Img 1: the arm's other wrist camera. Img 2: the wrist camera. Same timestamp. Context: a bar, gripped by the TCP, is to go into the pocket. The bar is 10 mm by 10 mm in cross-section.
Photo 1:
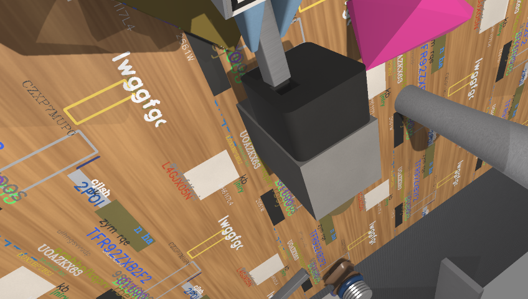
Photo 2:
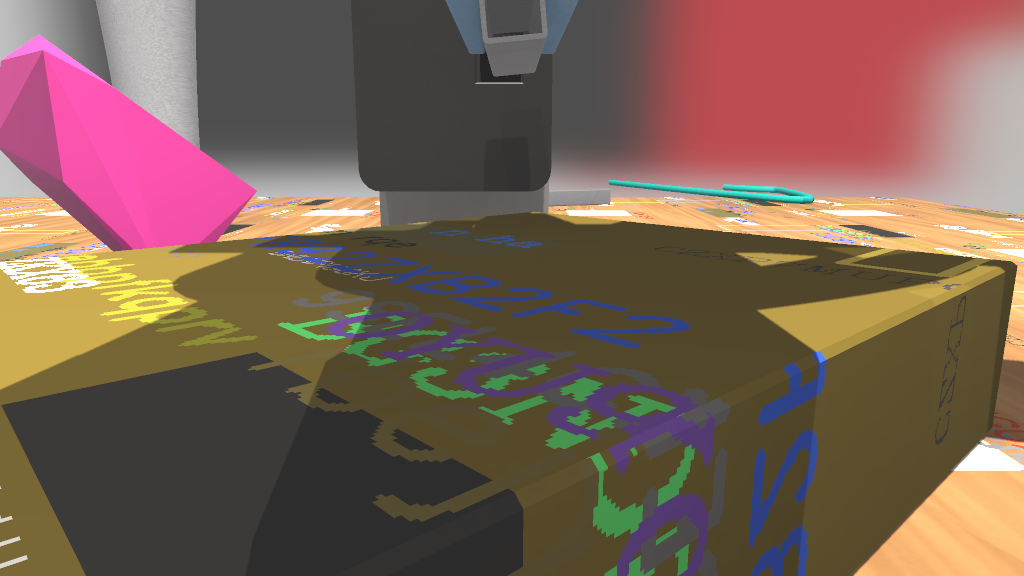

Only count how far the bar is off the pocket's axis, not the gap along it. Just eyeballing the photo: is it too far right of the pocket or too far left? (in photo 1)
It's too far left.
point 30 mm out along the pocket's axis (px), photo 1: [267, 26]

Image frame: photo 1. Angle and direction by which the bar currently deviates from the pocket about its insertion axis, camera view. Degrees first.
5° counterclockwise

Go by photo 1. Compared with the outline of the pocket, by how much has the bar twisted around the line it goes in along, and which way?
Anticlockwise, 5°.
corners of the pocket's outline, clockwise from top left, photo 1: [270, 87], [288, 77], [299, 84], [281, 95]
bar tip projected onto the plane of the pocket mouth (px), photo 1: [280, 89]

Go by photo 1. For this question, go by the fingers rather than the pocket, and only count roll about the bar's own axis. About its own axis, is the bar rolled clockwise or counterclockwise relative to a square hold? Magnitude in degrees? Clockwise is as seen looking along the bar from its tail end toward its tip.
counterclockwise, 5°
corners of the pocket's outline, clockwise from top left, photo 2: [476, 34], [522, 34], [522, 82], [476, 82]

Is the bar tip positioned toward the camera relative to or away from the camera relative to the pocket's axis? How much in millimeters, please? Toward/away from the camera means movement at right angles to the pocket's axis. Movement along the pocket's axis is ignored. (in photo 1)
toward, 1.8 mm

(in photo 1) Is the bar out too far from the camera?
No
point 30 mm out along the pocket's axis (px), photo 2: [496, 39]
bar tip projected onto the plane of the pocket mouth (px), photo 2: [512, 55]
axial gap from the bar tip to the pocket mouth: 6.0 mm
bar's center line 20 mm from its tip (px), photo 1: [265, 39]
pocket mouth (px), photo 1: [284, 86]
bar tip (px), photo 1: [277, 78]
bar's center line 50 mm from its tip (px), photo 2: [512, 10]
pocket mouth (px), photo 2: [499, 58]
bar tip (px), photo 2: [512, 51]
